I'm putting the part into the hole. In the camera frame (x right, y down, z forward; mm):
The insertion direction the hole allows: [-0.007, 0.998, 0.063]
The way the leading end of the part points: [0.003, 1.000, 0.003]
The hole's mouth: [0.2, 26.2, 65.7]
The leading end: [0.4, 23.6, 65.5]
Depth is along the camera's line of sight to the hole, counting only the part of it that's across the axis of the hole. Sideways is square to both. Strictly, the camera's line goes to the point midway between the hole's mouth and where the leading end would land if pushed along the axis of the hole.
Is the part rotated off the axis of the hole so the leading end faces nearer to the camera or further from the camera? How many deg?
nearer, 3°

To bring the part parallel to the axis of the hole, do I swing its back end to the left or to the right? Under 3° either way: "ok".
ok

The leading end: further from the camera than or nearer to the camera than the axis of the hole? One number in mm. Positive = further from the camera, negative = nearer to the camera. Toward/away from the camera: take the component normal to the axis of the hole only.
0
